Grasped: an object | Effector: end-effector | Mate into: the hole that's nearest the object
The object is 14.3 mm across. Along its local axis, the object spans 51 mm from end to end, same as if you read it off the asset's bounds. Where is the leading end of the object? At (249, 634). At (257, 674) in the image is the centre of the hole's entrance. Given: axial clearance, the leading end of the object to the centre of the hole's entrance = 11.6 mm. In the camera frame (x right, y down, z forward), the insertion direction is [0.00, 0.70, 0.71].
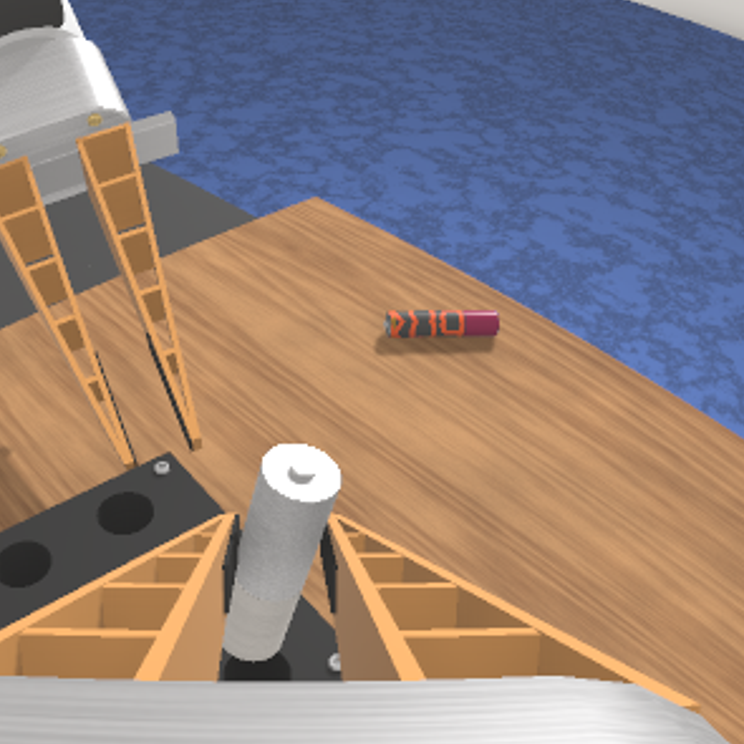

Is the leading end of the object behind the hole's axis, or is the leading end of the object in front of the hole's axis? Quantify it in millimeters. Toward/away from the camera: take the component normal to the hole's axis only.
Behind, 3 mm

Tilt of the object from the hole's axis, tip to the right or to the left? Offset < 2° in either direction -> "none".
Left

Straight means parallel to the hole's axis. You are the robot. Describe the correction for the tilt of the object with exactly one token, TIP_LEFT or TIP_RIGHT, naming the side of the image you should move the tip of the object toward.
TIP_RIGHT

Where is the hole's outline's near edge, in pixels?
(258, 704)

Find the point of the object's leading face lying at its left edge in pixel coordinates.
(216, 631)

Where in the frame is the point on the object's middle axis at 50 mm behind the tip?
(302, 470)

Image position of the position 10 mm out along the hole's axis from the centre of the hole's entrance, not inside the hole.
(256, 649)

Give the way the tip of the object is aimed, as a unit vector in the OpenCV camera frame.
[-0.21, 0.69, 0.70]

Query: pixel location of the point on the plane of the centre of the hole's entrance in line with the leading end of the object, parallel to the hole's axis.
(251, 663)

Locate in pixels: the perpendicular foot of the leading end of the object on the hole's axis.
(256, 645)
